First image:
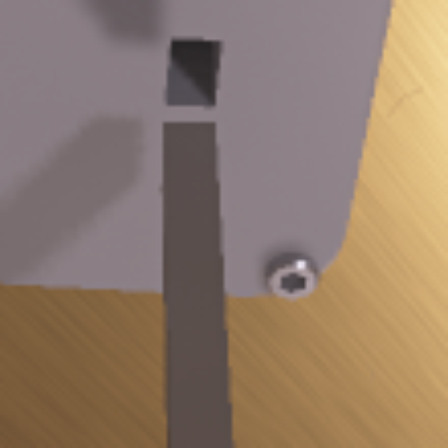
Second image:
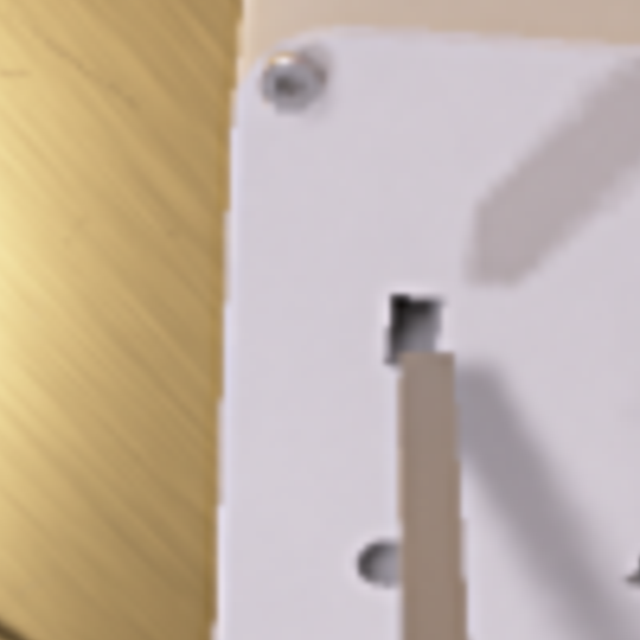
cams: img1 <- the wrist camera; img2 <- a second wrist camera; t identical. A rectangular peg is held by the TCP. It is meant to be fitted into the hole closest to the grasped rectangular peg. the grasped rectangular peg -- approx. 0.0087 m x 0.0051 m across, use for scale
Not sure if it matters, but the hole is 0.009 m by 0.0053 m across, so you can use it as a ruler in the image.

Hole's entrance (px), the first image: [193, 73]
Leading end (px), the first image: [188, 156]
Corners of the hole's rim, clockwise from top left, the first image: [170, 37], [222, 40], [214, 107], [164, 104]
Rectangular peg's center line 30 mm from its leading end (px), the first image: [196, 372]
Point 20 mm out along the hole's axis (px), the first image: [195, 204]
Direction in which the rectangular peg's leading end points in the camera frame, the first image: [0.00, -0.67, 0.74]
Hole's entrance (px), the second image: [414, 332]
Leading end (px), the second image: [424, 387]
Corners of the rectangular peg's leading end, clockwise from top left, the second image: [399, 351], [453, 352], [448, 422], [396, 421]
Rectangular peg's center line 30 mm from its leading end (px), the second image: [432, 610]
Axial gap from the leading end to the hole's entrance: 11.4 mm
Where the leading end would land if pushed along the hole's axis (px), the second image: [420, 320]
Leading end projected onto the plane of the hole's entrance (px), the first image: [187, 84]

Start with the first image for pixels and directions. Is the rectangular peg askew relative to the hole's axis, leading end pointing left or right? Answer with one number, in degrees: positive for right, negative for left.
-0.9

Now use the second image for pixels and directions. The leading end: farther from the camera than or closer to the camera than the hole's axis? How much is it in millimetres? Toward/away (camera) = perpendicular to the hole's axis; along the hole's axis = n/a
Closer, 1.4 mm

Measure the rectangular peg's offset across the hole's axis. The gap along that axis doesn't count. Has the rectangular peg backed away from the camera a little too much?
No
